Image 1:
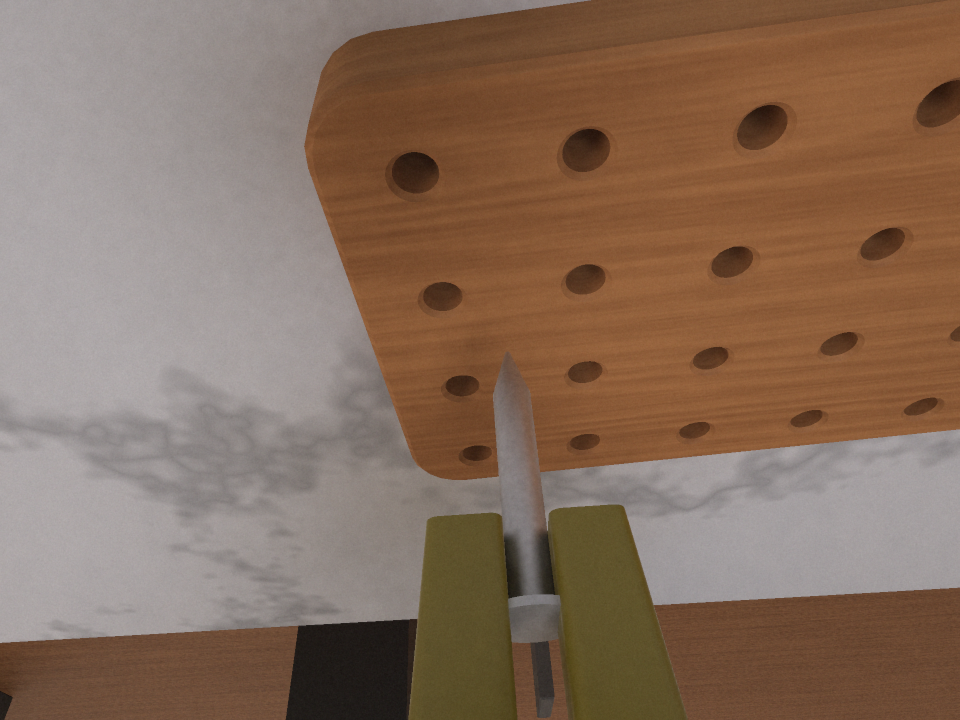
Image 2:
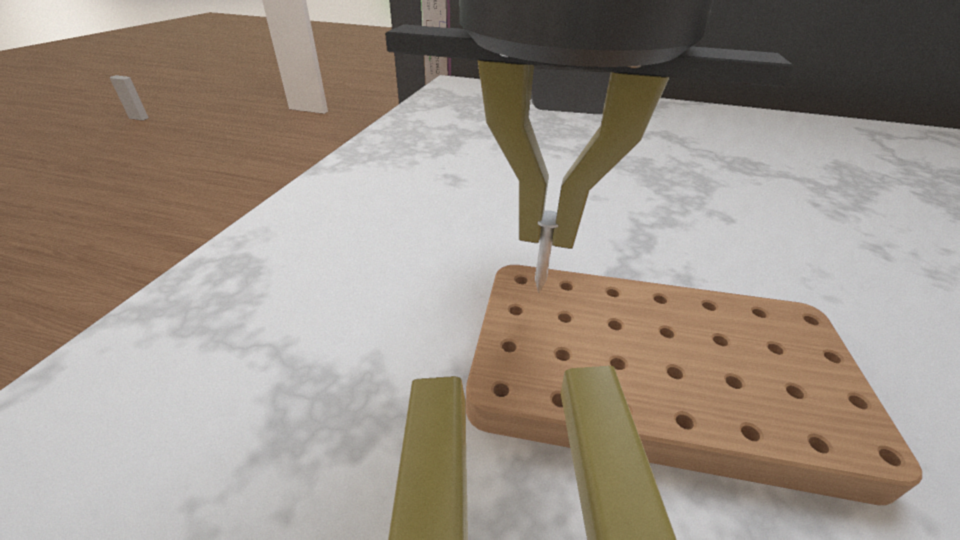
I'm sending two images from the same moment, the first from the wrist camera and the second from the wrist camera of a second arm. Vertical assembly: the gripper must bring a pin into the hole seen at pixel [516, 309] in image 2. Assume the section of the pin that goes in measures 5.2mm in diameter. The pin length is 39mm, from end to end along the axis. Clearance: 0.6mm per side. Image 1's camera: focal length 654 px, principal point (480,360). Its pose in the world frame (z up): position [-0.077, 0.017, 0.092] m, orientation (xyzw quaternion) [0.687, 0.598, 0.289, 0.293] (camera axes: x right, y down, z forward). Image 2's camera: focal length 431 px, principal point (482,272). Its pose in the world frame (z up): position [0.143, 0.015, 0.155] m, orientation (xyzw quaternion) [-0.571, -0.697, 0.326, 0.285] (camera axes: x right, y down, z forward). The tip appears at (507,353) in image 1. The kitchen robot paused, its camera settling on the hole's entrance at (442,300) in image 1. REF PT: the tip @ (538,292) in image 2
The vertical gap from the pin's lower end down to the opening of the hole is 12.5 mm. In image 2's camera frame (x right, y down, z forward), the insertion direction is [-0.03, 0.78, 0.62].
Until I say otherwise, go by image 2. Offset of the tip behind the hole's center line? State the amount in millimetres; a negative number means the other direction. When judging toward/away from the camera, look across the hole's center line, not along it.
-1

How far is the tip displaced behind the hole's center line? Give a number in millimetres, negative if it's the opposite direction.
-1

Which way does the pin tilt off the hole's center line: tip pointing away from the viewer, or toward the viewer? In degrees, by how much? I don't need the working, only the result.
0°
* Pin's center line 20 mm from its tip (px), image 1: (519,471)
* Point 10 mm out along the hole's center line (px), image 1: (443,346)
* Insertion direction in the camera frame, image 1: [-0.05, -0.75, 0.66]
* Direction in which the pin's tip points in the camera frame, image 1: [-0.05, -0.75, 0.66]
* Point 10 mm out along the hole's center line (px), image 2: (517,293)
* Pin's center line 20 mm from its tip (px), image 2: (544,256)
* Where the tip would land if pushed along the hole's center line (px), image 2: (536,312)
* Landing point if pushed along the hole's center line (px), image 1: (501,294)

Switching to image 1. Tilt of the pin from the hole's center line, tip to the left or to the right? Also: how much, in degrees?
0°
